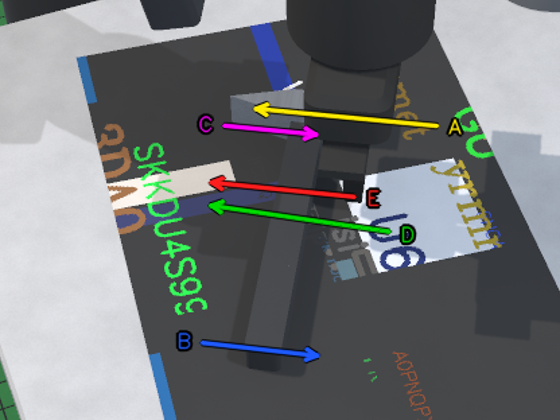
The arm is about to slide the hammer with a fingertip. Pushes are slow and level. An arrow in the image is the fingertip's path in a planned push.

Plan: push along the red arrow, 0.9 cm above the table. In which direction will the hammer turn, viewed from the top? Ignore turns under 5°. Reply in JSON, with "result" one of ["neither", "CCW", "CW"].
{"result": "CW"}
